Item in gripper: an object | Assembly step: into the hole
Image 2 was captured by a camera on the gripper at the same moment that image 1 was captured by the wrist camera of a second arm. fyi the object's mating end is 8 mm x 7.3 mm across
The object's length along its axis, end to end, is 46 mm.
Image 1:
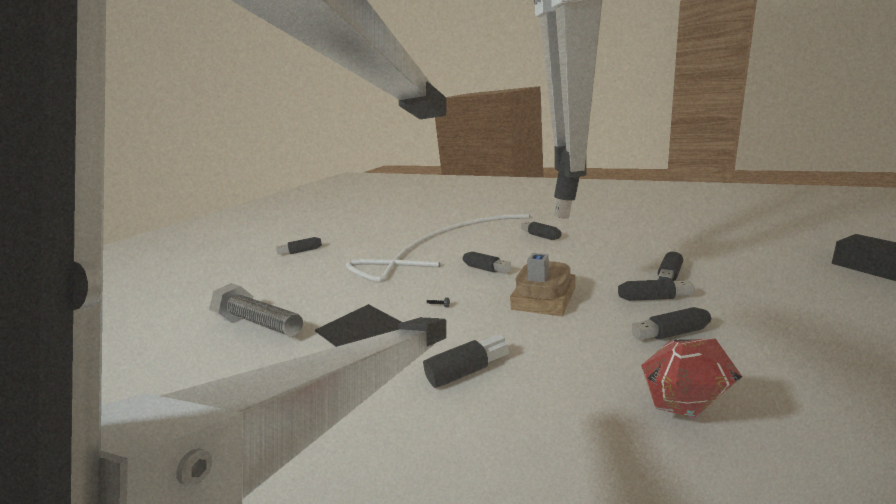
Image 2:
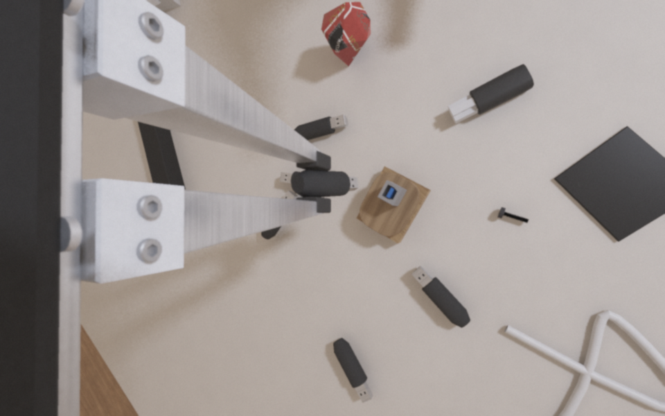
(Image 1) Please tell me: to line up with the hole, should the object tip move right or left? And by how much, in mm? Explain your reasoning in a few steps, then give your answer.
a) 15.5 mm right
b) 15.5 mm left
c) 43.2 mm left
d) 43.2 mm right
Tip at (560, 217), hole at (537, 256)
Gap along the axis ≈ 27.4 mm
Pushed straight in, it lands at (561, 256)
Its miss has a component of 23.7 px right
Scale that way ≈ 1.53 px/mm
Offset = 23.7 / 1.53 = 15.5 mm
Final answer: b
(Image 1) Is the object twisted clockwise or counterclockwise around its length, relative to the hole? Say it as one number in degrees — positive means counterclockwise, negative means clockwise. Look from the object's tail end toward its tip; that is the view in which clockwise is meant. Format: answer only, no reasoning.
35
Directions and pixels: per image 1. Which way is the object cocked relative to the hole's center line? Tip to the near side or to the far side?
near side
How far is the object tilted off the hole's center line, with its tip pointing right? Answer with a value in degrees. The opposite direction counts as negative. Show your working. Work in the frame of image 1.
Tip at (560, 217)
20 mm back along its center line: (566, 186)
If it were straight, that would be at (560, 186)
The difference has a component of 6.6 px right
At about 1.65 px/mm, that's 6.6 / 1.65 = 4.0 mm
Its tail end leans asin(4.0 / 20) = 12° that way, so its tip points left
Final answer: -12
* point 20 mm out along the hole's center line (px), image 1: (536, 228)
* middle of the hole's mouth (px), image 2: (389, 192)
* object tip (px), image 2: (352, 183)
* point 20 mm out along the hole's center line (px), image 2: (382, 190)
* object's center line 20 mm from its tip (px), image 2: (332, 183)
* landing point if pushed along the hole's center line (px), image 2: (367, 187)
